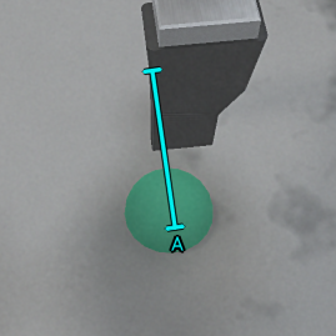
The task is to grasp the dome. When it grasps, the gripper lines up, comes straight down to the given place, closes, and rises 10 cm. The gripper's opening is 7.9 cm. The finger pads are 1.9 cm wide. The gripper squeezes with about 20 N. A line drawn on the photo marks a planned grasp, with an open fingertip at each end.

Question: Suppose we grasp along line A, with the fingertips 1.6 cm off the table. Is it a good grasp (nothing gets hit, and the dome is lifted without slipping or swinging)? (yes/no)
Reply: no
